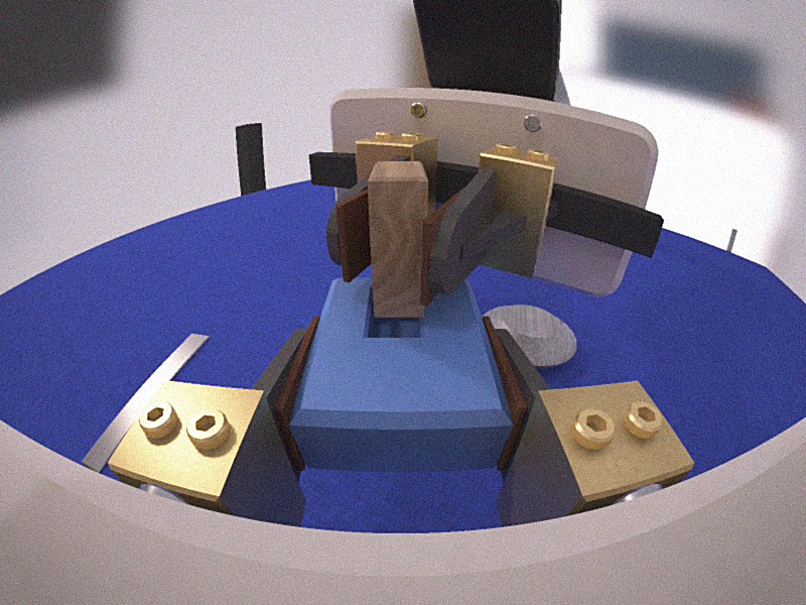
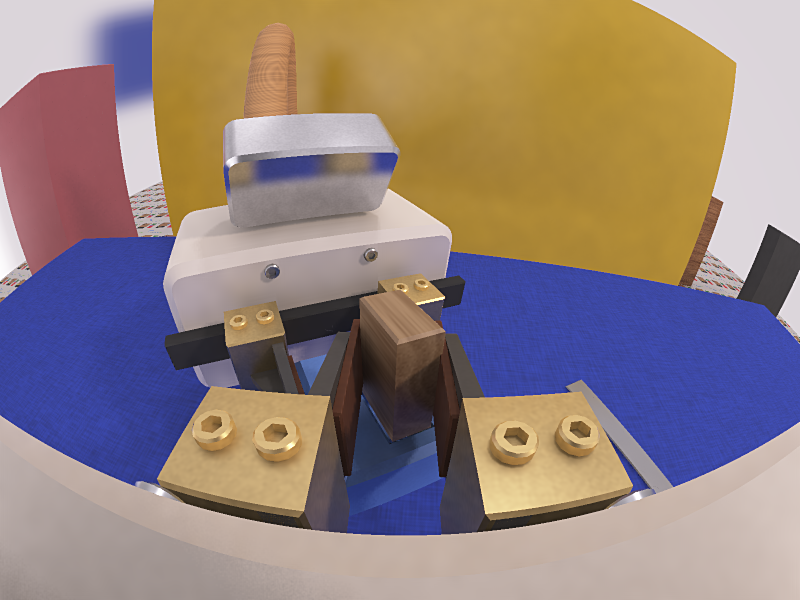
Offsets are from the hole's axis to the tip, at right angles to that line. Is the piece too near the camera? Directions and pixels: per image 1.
No

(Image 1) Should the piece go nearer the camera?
Yes

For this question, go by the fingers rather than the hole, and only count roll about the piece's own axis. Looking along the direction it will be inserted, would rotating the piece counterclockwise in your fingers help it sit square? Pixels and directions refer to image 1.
No

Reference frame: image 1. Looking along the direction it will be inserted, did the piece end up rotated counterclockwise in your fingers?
Yes

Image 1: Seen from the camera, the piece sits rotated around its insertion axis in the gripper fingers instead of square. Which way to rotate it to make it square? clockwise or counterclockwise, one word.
clockwise

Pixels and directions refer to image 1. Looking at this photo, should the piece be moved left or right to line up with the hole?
It should be moved left.

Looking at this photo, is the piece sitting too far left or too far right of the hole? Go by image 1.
It's sitting too far right.

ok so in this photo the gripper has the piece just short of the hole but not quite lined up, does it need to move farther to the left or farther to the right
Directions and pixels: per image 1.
farther to the left
